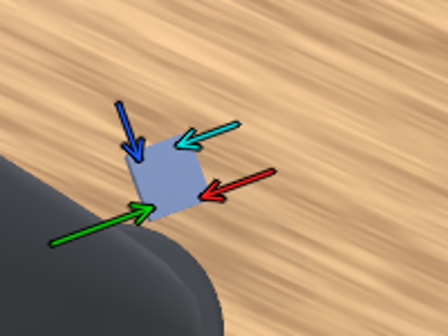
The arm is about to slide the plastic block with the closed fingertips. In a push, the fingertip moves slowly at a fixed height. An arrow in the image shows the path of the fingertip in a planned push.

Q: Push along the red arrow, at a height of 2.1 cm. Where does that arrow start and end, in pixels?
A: From [272, 171] to [202, 196]

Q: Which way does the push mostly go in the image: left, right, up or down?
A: left

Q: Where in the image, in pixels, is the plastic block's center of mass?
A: [167, 177]

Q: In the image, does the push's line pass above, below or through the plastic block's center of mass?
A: Below it

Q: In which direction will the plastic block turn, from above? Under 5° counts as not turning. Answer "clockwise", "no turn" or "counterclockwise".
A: clockwise
